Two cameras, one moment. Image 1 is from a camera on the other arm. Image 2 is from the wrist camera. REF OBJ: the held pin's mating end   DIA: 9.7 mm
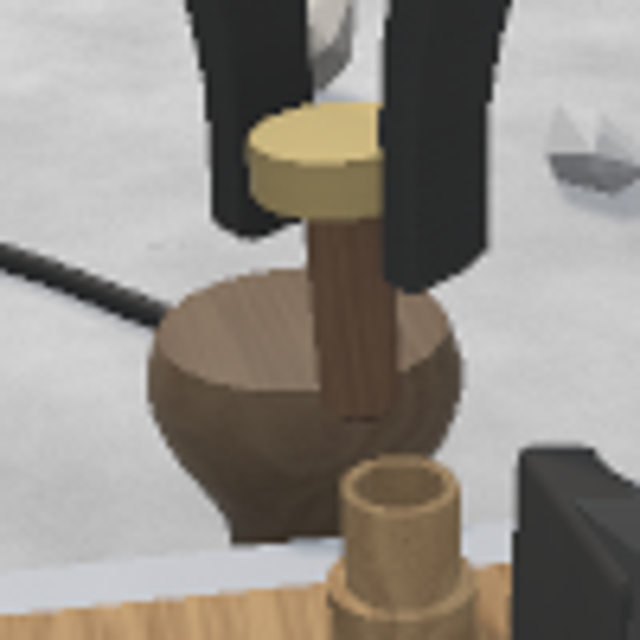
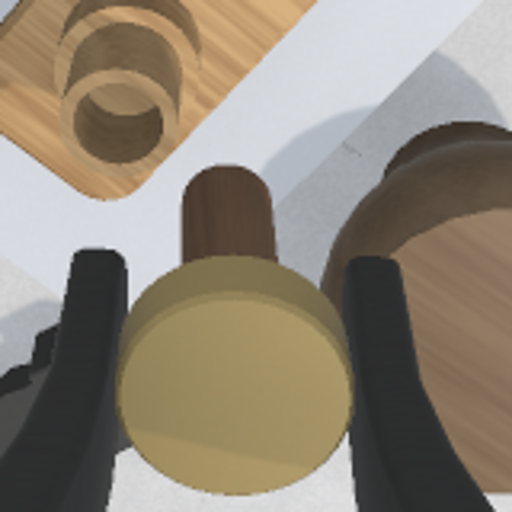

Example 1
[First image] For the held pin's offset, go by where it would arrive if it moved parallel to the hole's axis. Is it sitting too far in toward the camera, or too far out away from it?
Too far out away from it
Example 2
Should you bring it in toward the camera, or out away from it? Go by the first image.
In toward the camera
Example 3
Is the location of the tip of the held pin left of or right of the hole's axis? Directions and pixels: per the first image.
left
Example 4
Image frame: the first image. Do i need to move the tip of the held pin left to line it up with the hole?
no
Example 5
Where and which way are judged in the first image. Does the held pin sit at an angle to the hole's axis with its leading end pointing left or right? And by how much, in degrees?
right, 2°
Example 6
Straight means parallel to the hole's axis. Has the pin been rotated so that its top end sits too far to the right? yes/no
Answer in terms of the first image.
no
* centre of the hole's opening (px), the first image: (400, 485)
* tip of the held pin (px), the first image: (362, 408)
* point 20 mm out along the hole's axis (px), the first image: (396, 321)
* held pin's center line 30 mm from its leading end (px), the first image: (342, 167)
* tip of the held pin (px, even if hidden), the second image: (226, 198)
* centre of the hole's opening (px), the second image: (118, 123)
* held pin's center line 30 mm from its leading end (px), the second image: (233, 368)
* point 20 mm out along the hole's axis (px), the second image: (101, 223)
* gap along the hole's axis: 2.7 mm
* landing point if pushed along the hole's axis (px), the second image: (226, 185)
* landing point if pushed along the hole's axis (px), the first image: (362, 428)
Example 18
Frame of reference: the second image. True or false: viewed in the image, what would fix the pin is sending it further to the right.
False
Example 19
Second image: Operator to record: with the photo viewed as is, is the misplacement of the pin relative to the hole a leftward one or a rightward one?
Rightward
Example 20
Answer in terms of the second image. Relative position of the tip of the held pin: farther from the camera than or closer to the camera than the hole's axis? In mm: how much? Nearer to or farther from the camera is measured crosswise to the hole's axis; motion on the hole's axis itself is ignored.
farther, 6.3 mm
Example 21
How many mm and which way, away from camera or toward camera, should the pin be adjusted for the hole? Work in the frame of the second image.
6.3 mm toward the camera.
